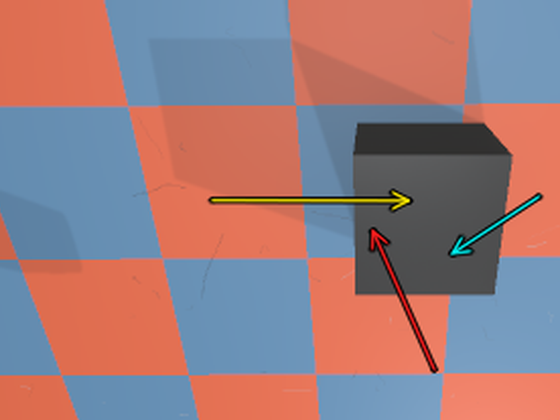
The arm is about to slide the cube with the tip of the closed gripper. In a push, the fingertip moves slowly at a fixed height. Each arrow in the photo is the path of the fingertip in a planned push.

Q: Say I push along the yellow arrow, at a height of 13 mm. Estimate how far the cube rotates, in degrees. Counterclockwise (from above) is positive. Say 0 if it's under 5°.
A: 0
